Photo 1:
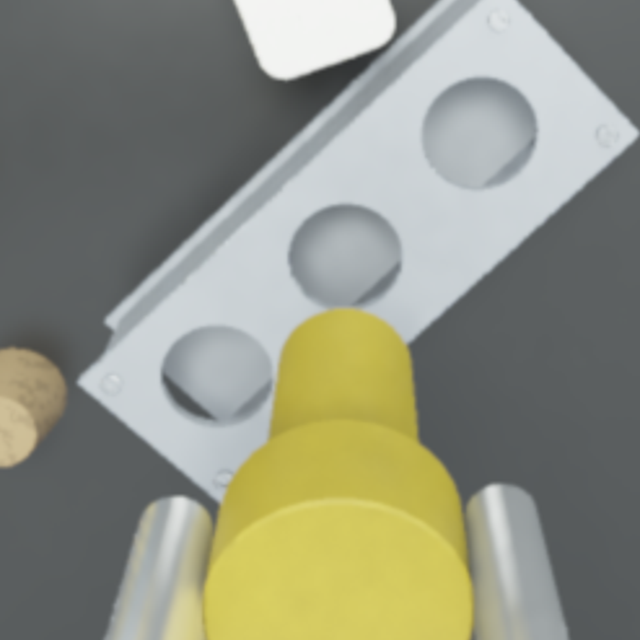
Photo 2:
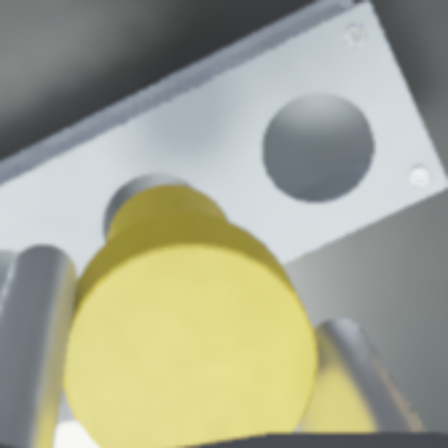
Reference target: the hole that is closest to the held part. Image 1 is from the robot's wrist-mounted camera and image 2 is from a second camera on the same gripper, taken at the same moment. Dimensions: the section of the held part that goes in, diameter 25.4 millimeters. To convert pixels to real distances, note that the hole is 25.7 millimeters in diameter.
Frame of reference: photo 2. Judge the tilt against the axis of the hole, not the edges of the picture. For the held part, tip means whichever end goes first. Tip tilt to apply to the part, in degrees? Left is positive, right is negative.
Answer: -2°

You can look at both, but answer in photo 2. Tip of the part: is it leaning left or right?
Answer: Left.

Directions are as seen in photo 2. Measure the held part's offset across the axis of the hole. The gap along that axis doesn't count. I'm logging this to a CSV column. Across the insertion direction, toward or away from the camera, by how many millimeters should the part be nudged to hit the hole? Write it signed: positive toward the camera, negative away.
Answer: -6.9

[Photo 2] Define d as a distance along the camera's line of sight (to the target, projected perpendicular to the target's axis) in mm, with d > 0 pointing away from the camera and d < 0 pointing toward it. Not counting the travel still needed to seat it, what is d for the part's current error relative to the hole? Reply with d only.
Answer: -6.9

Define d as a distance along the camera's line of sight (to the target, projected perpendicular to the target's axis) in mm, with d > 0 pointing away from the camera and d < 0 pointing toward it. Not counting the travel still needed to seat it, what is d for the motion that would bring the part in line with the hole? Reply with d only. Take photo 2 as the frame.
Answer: 6.9

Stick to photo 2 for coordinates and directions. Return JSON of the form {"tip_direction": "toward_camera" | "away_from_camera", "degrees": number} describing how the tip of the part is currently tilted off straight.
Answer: {"tip_direction": "away_from_camera", "degrees": 2}

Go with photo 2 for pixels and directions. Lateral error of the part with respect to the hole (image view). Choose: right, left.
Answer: Right
